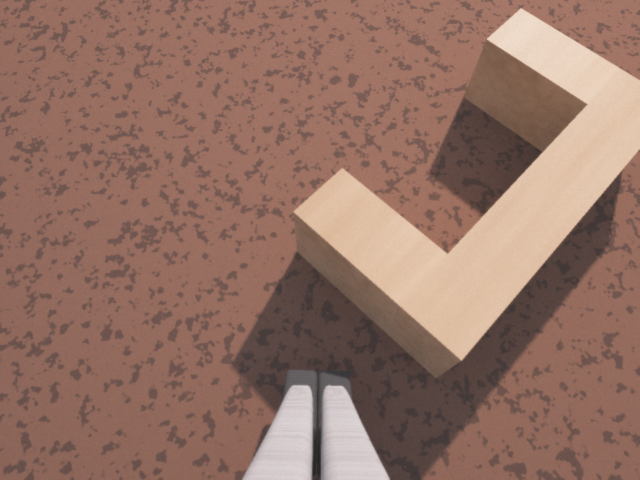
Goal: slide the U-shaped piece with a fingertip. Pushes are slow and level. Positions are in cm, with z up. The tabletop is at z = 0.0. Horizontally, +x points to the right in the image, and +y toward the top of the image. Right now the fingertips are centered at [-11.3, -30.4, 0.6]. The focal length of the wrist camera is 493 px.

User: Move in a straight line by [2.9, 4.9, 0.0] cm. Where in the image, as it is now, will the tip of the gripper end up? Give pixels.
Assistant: [405, 239]

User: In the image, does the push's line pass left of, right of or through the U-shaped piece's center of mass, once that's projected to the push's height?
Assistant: Left of it

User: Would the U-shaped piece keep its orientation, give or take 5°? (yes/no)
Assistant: no
